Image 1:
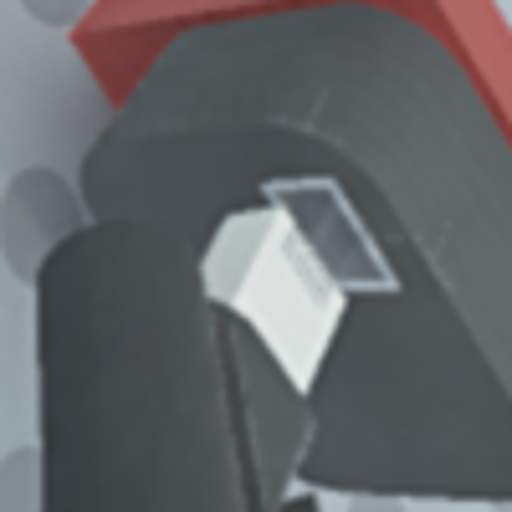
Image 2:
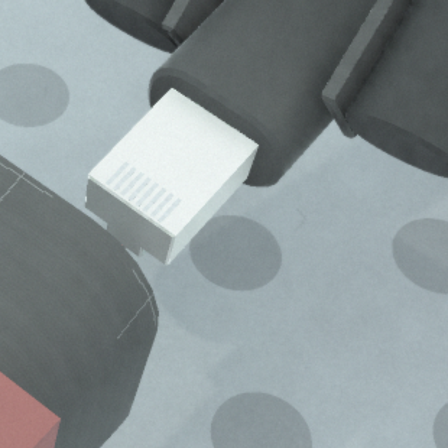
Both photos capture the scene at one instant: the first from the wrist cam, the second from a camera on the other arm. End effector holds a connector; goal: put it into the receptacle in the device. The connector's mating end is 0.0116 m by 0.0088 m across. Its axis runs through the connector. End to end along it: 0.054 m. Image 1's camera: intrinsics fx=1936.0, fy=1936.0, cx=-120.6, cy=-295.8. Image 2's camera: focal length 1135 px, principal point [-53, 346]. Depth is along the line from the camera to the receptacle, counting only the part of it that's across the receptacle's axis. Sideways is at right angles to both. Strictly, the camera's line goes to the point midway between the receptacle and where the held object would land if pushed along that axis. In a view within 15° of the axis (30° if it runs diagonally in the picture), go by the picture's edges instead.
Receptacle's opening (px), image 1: [329, 235]
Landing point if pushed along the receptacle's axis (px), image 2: [82, 265]
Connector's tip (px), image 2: [126, 221]
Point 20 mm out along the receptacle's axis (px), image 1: [242, 380]

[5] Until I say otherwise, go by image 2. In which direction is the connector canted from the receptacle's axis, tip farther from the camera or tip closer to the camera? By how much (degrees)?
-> Farther, 7°
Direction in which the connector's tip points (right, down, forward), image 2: [-0.67, 0.70, -0.27]

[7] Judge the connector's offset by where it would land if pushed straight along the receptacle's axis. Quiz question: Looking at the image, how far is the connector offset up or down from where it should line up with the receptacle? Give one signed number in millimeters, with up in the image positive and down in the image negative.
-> -3.4 mm
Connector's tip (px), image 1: [286, 256]

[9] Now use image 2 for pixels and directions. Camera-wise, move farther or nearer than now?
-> Farther

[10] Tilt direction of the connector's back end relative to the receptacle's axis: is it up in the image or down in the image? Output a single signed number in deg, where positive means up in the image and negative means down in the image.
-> 2
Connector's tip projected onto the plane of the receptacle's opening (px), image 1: [319, 203]
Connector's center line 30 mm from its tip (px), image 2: [290, 47]
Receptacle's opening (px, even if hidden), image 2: [52, 250]

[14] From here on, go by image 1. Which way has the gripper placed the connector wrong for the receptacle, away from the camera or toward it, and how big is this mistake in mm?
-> Toward the camera, 3.3 mm.

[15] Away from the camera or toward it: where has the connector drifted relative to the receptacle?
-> Toward it
